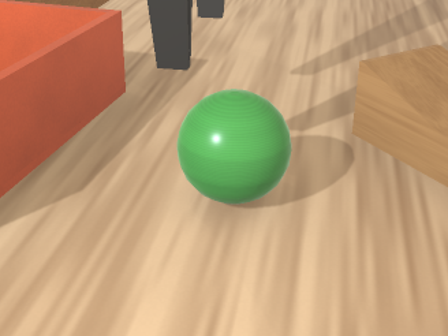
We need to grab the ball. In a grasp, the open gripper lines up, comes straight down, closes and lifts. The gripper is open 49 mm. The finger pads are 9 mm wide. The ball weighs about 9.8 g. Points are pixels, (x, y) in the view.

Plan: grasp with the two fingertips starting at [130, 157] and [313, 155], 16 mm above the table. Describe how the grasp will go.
It's held firmly, and lifts cleanly.
